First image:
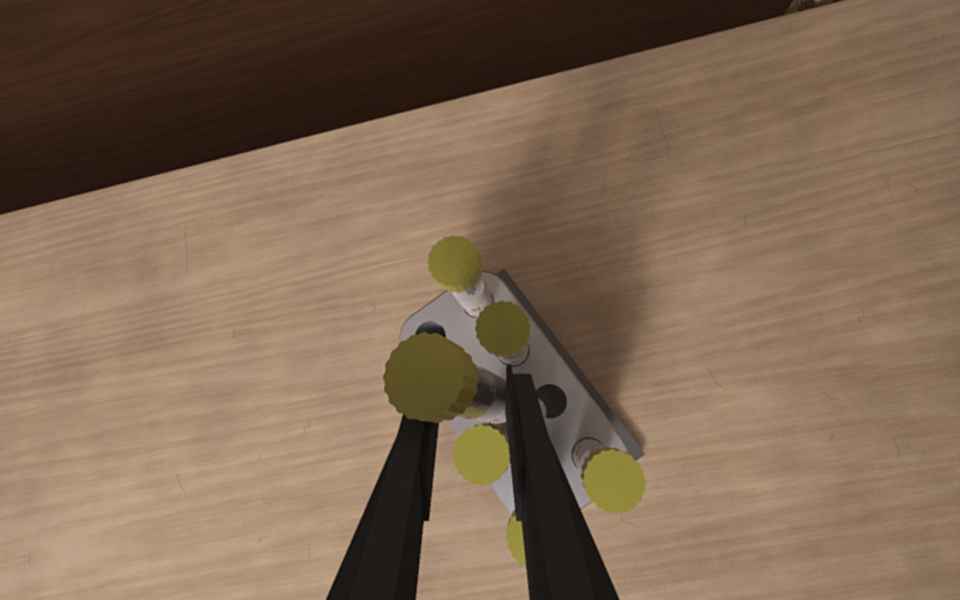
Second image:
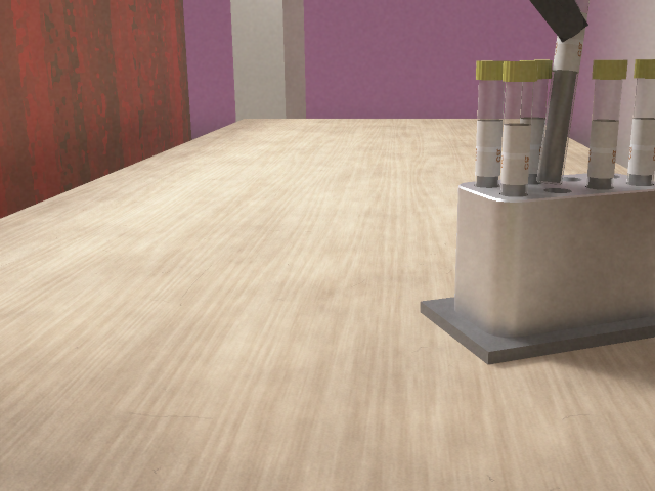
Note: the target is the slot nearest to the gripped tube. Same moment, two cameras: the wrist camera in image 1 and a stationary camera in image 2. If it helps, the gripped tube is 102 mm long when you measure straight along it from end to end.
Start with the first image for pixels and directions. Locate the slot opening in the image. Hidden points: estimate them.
[549, 401]

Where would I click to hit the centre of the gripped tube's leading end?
[530, 412]

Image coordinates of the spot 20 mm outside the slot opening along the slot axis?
[551, 401]

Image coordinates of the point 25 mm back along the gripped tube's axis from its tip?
[516, 407]

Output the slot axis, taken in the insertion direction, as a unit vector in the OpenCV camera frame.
[0.13, 0.20, 0.97]

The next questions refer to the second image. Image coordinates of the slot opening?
[557, 190]

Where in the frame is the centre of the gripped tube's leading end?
[549, 183]

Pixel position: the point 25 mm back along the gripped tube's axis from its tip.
[557, 128]

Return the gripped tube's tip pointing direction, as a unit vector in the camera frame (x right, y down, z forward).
[-0.11, 0.99, 0.13]

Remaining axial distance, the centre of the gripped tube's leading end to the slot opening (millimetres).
1.8 mm

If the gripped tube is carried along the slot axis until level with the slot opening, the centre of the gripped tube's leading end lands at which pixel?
[548, 187]

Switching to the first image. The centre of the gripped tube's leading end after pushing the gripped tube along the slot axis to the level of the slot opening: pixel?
[530, 411]

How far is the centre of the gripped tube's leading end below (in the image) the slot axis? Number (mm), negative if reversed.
3.8

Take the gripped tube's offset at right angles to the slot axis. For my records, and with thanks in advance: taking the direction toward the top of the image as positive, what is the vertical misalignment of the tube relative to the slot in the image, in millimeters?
-3.8 mm

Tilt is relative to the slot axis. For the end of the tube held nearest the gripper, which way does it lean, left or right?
left

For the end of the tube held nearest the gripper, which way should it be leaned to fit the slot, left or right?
right

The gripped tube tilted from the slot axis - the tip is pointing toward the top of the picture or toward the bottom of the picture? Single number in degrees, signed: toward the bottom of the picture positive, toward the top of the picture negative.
4.4

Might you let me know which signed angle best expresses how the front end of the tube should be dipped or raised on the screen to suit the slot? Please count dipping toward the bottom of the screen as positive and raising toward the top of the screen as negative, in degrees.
-4.4°

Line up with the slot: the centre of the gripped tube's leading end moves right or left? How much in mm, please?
right, 6.9 mm

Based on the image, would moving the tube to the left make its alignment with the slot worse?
Yes

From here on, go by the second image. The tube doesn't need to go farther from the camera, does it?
No, it doesn't.

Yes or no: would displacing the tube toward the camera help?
Yes
